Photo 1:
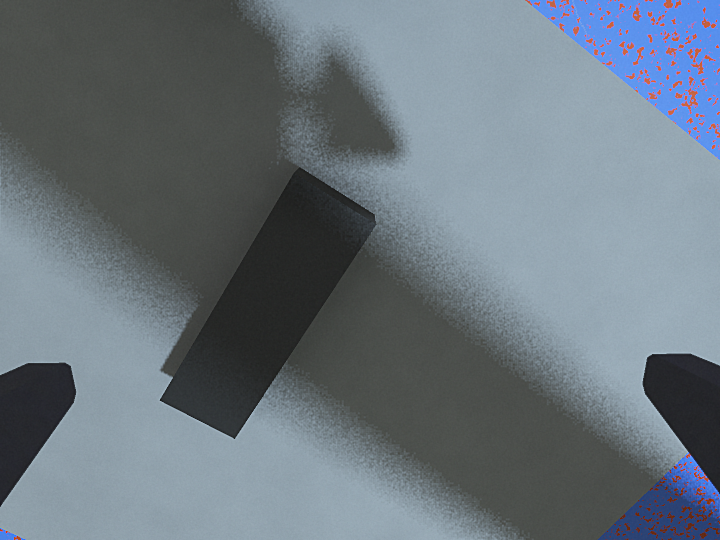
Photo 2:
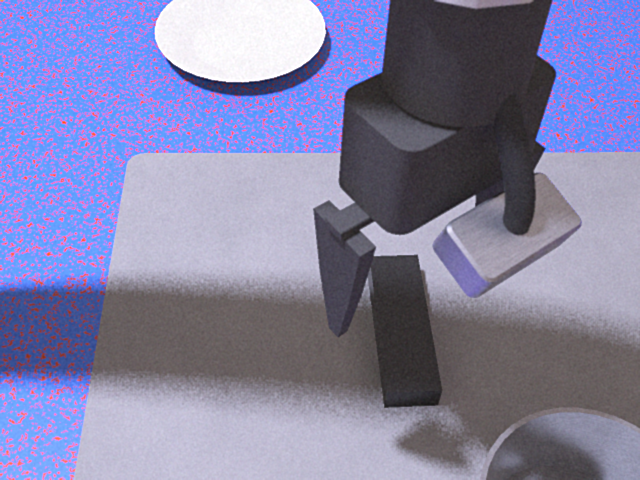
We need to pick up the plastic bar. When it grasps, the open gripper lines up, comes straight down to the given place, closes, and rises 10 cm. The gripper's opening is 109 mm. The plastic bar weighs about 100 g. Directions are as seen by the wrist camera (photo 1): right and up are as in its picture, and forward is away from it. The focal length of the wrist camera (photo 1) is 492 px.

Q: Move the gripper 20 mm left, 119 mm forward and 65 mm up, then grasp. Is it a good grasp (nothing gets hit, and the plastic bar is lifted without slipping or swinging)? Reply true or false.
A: false
